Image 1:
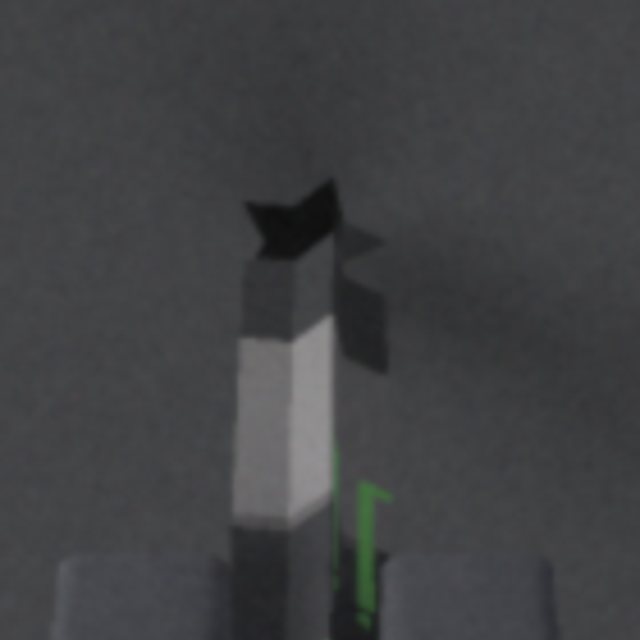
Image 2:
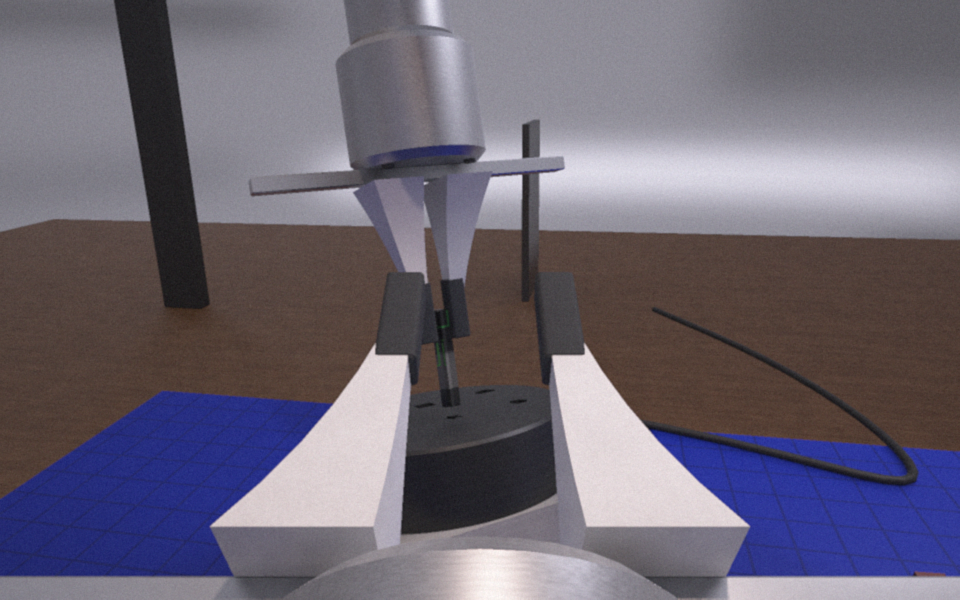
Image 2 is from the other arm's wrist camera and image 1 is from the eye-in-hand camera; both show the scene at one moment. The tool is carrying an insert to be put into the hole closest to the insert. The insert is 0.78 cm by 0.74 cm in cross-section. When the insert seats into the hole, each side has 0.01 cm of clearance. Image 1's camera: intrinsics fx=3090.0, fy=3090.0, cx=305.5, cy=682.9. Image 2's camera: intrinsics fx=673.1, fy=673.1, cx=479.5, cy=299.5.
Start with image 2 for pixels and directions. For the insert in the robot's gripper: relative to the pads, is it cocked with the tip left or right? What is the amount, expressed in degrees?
1 degree left
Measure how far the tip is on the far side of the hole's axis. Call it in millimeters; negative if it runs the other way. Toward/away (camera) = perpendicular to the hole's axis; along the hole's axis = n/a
0
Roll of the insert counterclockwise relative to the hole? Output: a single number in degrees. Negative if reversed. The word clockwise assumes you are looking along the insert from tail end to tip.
0
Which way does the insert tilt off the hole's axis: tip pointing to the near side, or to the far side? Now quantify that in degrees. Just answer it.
0 degrees
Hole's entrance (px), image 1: x=308, y=241
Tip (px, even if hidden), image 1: x=308, y=291
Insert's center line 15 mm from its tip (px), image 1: x=305, y=463
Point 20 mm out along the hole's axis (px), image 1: x=308, y=465
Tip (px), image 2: x=451, y=405
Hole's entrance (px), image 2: x=452, y=417
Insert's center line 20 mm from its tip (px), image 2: x=445, y=358
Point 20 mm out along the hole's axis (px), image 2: x=446, y=369
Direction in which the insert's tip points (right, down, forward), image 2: [0.12, 0.99, 0.06]
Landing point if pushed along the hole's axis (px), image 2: x=452, y=417
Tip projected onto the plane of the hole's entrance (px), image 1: x=308, y=241
